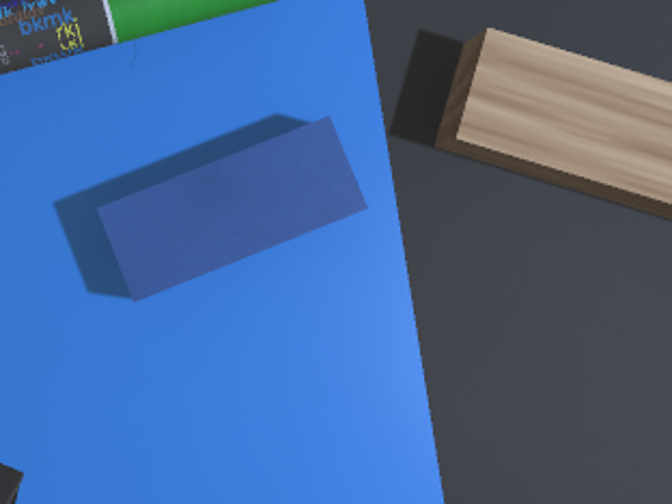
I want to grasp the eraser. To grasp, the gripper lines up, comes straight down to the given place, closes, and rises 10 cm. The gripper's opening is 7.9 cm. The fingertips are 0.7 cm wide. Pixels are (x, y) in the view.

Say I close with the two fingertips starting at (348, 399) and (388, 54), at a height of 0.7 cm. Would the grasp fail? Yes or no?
Yes
